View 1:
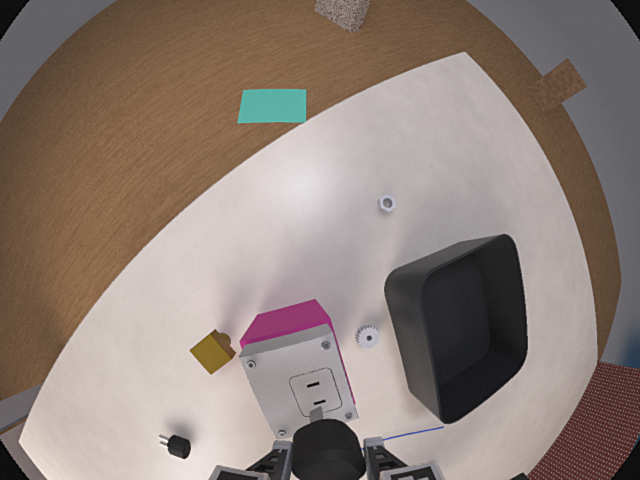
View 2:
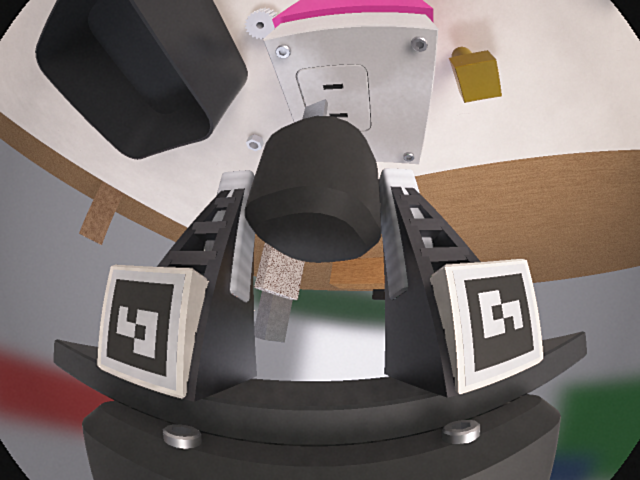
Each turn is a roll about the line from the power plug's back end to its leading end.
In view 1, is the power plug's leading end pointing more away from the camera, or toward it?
Away

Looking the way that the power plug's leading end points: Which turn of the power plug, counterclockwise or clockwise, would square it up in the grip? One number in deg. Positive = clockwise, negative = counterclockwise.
28
